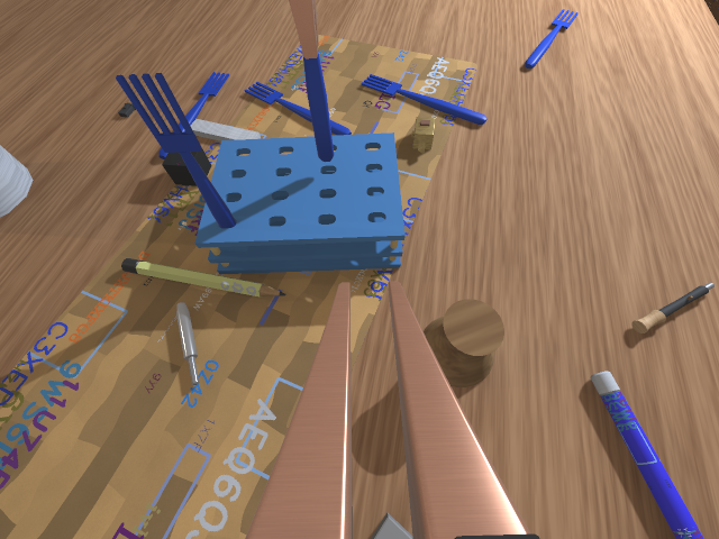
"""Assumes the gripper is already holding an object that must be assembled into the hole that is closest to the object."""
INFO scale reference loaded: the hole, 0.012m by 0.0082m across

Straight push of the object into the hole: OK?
Yes. It's lined up and straight, so slide it straight in.
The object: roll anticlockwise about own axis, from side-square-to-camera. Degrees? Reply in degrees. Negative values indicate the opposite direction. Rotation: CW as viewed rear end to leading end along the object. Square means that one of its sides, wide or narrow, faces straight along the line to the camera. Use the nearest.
-8
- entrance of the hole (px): (328, 169)
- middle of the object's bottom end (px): (326, 159)
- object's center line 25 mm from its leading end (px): (322, 128)
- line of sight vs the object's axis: 48 degrees
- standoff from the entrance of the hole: 9.3 mm
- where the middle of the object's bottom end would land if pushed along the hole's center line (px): (328, 169)
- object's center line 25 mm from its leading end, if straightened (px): (322, 128)
